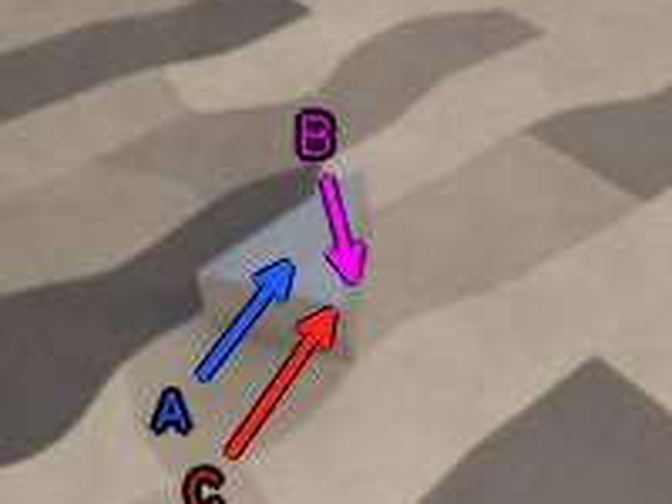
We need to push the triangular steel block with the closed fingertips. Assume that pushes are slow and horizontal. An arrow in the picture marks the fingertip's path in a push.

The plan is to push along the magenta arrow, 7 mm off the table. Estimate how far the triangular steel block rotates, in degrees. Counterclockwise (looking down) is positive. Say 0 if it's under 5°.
-63

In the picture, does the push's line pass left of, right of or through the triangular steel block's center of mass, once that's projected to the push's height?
Right of it

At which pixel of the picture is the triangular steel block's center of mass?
[308, 274]

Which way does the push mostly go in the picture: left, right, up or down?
down
